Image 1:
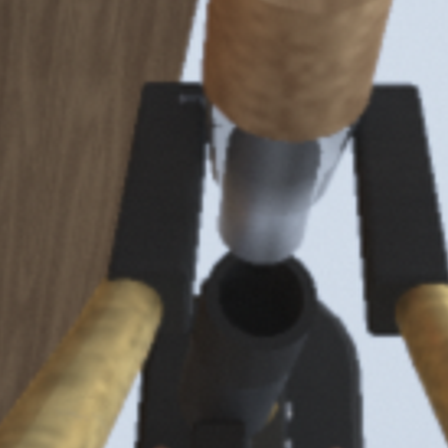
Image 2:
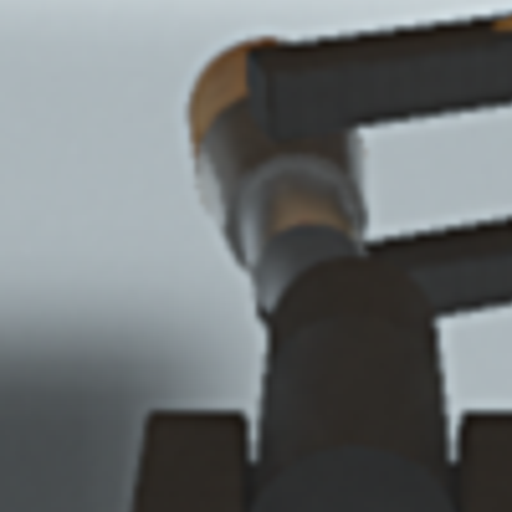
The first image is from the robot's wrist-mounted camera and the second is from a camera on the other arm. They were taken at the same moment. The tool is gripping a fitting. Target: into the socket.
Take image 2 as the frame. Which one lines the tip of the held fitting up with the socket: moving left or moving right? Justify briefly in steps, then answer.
Tip at (310, 274), socket at (353, 336)
Gap along the axis ≈ 10.3 mm
Pushed straight in, it lands at (307, 316)
Its miss has a component of 46.7 px left
Scale that way ≈ 11.8 px/mm
Offset = 46.7 / 11.8 = 4.0 mm
Answer: right

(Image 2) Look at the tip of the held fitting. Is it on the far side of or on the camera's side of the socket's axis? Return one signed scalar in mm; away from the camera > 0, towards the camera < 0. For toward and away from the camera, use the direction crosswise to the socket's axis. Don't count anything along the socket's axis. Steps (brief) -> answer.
Image 2: tip at (310, 274), socket at (353, 336)
Image 1: tip at (260, 228), socket at (261, 295)
Let g be the gap along the axis, d the offset away from image 2's camera, and s the offset to the right in image 2
s ≈ -4.0 mm
In image 2 it looks 5.6 mm out along the axis: 0.38 g - 0.92 d - 0.03 s = 5.6
In image 1 it looks 7.4 mm out along the axis: 0.44 g + 0.3 d - 0.85 s = 7.4
Solving: g = 10.3 mm, d = -1.7 mm
Answer: -1.7

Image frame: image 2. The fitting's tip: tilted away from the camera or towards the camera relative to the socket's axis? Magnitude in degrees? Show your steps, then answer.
Tip at (310, 274)
30 mm back along its center line: (279, 159)
If it were straight, that would be at (316, 174)
The difference has a component of 14.3 px towards the camera
At about 9.18 px/mm, that's 14.3 / 9.18 = 1.6 mm
Its rear end leans asin(1.6 / 30) = 3° that way, so its tip points away from the camera
Answer: away, 3°

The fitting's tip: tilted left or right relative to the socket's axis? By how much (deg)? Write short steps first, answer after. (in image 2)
Tip at (310, 274)
30 mm back along its center line: (279, 159)
If it were straight, that would be at (316, 174)
The difference has a component of 37.8 px left
At about 9.52 px/mm, that's 37.8 / 9.52 = 4.0 mm
Its rear end leans asin(4.0 / 30) = 8° that way, so its tip points right
Answer: right, 8°
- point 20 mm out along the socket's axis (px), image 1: (289, 220)
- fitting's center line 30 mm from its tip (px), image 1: (289, 56)
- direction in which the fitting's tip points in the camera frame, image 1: [-0.09, 0.70, 0.71]
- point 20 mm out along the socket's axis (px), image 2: (353, 255)
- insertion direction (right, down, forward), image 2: [0.00, 0.42, -0.91]
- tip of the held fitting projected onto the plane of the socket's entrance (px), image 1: (248, 266)

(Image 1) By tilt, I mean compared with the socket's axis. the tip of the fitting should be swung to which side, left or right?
left
